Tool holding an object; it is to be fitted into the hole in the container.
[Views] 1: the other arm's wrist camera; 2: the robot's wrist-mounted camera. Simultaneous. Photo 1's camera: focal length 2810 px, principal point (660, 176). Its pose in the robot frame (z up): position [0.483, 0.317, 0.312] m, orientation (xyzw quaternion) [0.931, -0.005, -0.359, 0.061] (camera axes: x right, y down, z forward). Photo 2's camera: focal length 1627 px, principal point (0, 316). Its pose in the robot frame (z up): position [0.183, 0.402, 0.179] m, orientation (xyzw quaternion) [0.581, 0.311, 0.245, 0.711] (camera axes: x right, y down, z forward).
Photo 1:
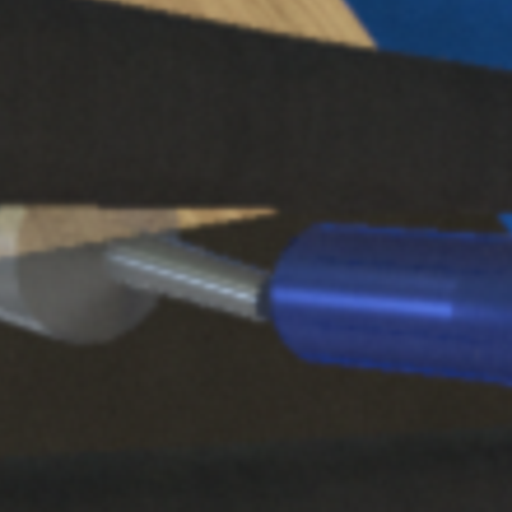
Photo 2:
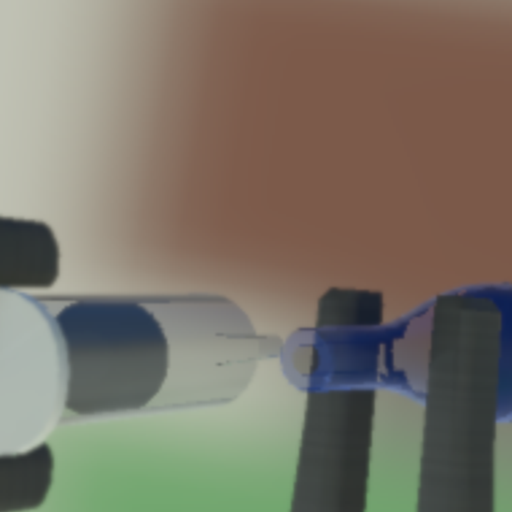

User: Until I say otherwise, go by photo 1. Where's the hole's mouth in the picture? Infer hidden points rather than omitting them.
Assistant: (319, 292)

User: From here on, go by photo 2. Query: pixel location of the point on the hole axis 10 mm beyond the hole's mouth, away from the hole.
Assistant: (260, 361)

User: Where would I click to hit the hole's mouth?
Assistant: (305, 359)

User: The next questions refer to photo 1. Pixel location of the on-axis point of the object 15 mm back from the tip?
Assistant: (120, 252)

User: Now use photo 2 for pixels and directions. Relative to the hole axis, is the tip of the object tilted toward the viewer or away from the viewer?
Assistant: Away

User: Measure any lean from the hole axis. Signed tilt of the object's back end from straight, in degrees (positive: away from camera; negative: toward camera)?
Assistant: -8°

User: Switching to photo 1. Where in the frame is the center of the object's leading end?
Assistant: (272, 299)

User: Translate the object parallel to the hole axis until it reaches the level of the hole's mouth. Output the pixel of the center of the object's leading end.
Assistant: (340, 305)

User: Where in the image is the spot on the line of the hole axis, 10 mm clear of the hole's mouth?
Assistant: (209, 282)

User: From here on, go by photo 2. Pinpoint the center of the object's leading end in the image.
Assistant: (273, 346)

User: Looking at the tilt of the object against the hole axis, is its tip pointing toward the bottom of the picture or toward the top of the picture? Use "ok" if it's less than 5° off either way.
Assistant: ok

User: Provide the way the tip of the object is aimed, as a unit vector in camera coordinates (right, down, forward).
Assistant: [0.58, -0.01, 0.81]

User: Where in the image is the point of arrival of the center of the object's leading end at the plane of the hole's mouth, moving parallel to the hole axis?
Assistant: (301, 345)

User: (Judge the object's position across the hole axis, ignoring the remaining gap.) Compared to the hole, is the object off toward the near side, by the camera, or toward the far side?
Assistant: Toward the far side, 0.6 mm.

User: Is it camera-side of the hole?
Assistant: No.

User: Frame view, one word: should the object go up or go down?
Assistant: down

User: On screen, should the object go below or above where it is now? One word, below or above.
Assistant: below

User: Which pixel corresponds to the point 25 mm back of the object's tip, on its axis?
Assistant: (173, 352)
